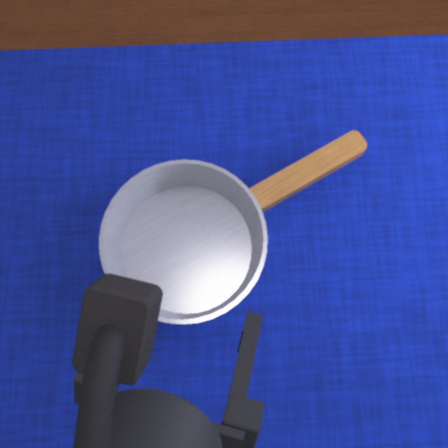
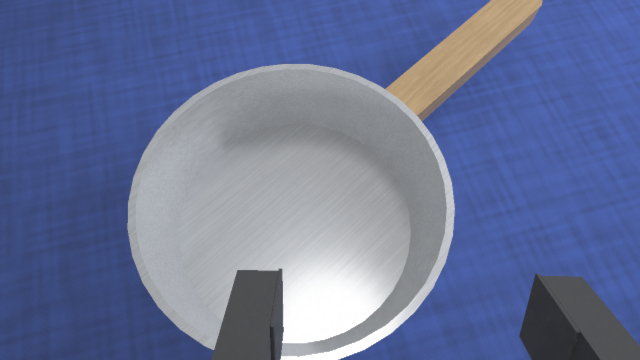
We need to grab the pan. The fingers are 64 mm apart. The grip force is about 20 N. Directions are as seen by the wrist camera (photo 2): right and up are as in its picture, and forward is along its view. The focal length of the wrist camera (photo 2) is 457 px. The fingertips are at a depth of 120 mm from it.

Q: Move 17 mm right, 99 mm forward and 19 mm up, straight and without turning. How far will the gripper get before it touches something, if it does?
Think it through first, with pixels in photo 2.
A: Path of the gripper's tip: (404, 303) to (402, 208)
Height above the table: 108 mm to 26 mm
Nothing is in the way.
Answer: All the way

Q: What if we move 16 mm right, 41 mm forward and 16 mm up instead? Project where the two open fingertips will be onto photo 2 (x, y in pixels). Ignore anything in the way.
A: (339, 225) and (521, 229)

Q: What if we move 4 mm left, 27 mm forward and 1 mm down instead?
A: (277, 282) and (475, 286)
